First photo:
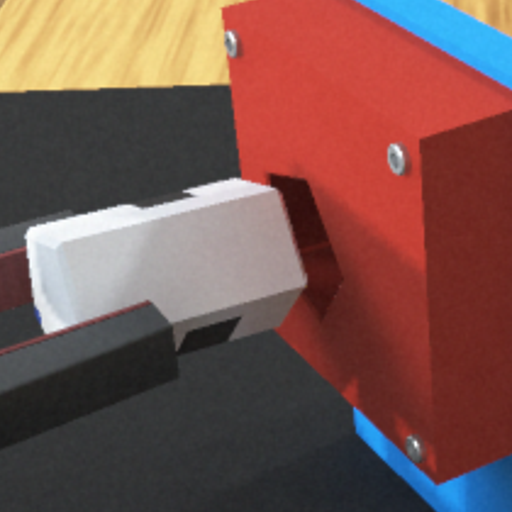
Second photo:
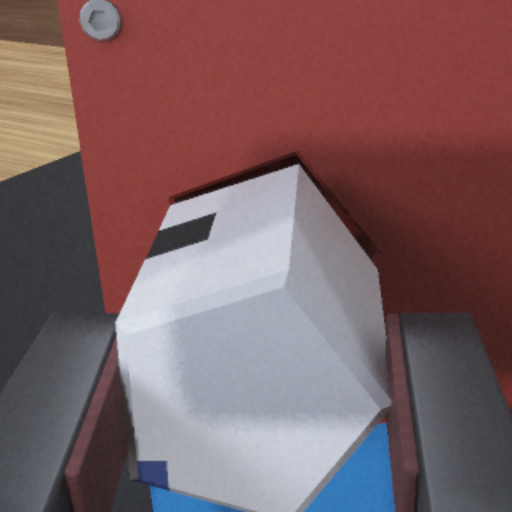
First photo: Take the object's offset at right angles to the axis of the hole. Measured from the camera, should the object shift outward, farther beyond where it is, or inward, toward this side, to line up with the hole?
Outward
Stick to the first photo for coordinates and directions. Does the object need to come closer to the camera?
No.
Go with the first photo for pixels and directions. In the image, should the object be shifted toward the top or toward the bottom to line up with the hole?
Toward the bottom
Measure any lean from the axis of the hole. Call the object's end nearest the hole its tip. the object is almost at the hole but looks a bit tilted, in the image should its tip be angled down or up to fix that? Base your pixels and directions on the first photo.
its tip should be angled up.
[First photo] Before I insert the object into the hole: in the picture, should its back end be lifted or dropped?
Dropped
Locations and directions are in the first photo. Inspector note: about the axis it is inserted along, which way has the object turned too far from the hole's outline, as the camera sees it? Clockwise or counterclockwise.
clockwise
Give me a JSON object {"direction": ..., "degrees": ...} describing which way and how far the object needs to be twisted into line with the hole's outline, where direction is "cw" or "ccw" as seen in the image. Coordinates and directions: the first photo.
{"direction": "ccw", "degrees": 2}
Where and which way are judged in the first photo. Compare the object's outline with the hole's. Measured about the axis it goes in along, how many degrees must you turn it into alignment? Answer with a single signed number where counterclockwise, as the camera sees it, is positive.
+2 degrees
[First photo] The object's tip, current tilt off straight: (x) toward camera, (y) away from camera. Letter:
y
